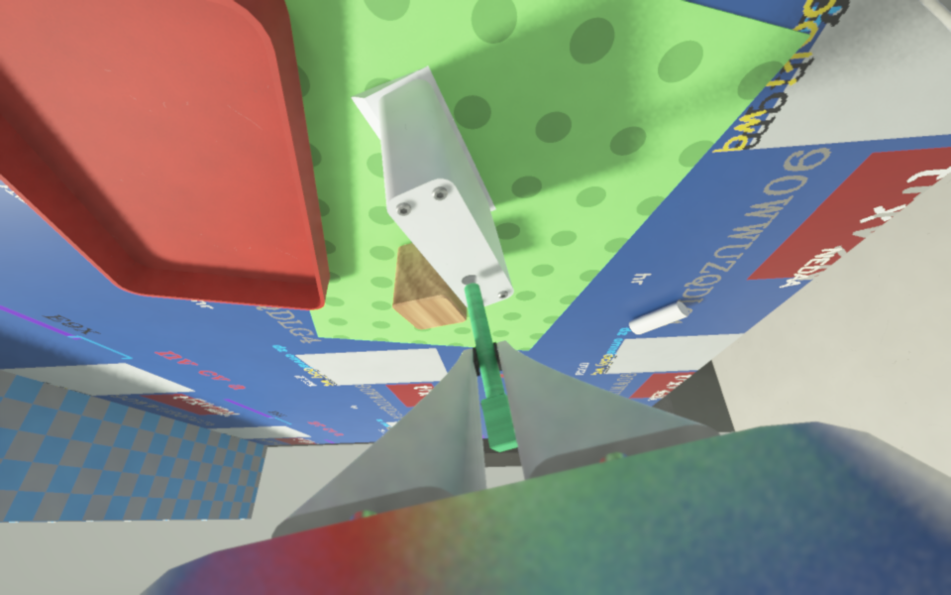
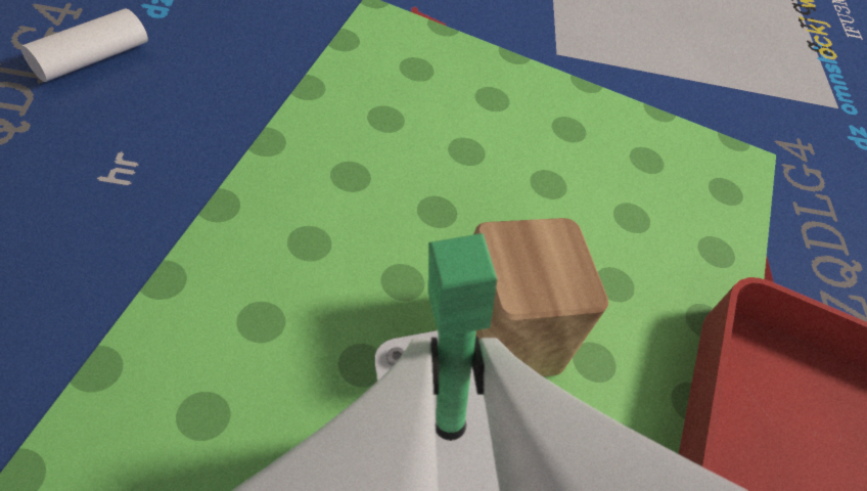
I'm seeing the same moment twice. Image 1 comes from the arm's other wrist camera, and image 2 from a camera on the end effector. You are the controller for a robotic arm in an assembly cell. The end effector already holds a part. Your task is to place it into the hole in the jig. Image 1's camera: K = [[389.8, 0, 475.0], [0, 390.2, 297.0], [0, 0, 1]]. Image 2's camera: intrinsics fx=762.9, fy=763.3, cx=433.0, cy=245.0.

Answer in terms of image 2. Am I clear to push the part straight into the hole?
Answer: Yes. It's lined up and straight, so push it straight in.
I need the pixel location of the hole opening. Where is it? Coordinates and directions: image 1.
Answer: (469,279)
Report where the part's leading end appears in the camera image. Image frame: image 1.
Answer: (471,287)
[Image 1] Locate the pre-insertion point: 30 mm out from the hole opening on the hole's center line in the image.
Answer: (483,340)
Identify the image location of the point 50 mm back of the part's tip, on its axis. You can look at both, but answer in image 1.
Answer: (496,399)
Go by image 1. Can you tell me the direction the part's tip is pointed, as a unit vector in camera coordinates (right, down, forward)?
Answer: [-0.19, -0.82, 0.53]
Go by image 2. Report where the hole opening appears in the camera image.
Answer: (450,424)
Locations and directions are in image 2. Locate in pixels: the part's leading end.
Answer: (450,417)
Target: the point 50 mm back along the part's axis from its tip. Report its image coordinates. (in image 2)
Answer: (458,311)
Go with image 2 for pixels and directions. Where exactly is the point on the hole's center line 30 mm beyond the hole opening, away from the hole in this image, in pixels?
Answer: (454,370)
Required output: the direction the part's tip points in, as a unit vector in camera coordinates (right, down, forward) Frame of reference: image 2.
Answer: [-0.01, 0.57, 0.82]
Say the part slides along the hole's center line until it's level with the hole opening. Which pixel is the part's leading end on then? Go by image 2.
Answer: (450,424)
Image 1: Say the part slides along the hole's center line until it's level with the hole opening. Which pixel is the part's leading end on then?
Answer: (470,279)
